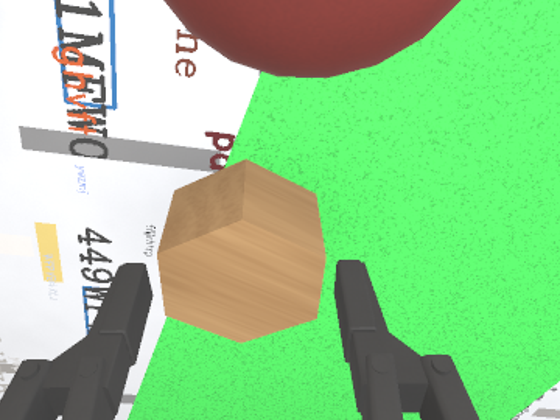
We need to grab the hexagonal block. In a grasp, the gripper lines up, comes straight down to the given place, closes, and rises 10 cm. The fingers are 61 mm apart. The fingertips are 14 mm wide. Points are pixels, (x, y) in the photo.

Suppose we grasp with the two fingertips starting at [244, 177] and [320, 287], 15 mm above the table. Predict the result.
It's held firmly, and lifts cleanly.
